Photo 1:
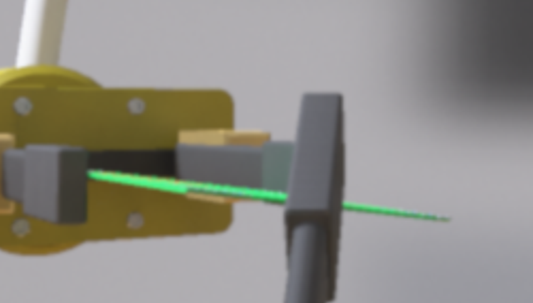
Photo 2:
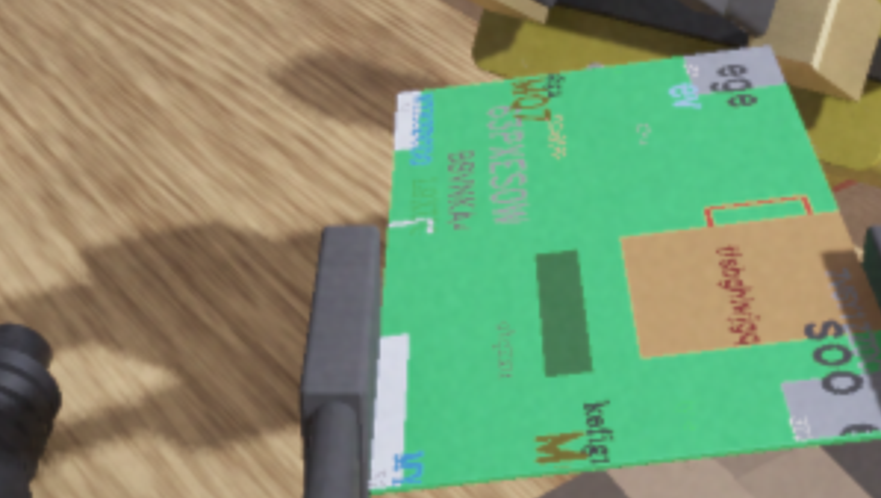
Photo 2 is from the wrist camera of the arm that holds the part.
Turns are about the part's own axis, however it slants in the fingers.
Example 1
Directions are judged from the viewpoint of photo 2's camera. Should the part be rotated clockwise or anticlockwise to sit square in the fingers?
Clockwise

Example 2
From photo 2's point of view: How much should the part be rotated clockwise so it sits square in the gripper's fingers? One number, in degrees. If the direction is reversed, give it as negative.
+8.3

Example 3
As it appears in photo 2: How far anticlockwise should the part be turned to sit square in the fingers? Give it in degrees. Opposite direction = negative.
-8.3

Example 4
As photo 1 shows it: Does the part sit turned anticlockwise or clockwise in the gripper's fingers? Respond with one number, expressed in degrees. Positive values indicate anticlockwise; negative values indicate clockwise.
-8.3

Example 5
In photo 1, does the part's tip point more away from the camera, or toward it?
Toward
